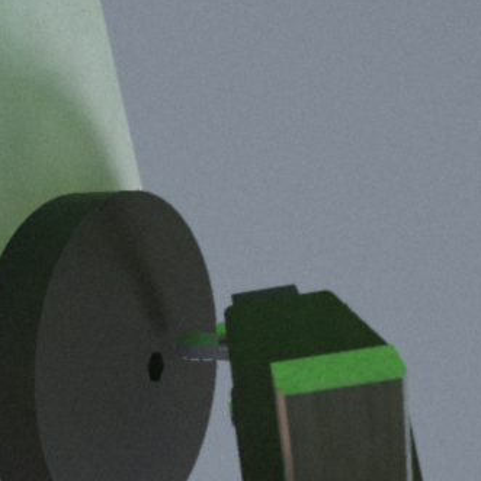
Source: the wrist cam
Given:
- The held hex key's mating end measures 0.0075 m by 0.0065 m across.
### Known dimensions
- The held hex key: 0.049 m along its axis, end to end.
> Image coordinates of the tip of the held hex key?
(182, 345)

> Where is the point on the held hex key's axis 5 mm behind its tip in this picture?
(201, 346)

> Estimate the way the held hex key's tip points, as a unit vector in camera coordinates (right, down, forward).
[-0.88, -0.07, 0.47]

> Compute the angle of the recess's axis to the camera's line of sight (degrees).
60°

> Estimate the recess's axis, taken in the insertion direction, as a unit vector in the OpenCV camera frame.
[-0.87, -0.08, 0.48]

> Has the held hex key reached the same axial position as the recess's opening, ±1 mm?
No

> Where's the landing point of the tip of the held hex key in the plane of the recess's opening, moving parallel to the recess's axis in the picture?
(171, 344)

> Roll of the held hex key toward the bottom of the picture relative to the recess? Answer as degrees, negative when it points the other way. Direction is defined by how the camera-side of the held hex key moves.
-3

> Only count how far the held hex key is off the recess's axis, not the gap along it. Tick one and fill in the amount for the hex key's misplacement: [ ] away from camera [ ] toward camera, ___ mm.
Away from camera, 6.9 mm

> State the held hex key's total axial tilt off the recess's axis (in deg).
1°
